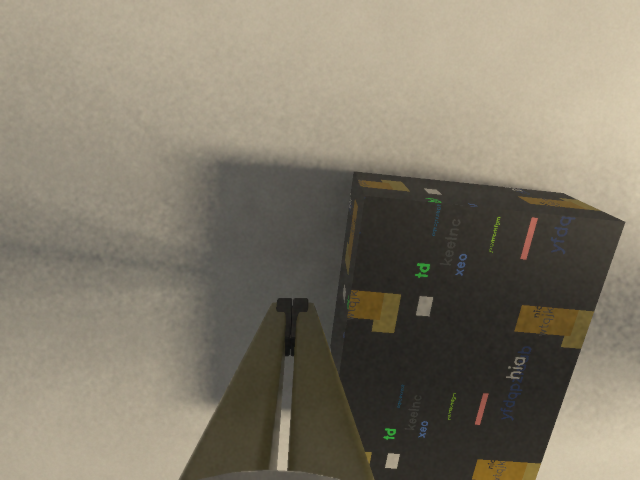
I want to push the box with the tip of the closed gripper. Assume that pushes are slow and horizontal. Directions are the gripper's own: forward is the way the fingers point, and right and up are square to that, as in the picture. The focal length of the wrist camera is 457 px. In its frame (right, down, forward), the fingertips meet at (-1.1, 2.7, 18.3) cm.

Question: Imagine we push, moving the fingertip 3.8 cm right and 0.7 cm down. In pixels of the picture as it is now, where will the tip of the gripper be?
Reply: (385, 322)

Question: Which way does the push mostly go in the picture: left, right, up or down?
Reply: right

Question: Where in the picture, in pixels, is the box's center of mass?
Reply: (443, 336)

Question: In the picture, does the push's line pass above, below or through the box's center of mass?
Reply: Through it

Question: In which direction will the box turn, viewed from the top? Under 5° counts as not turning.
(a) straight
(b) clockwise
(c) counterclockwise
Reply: a
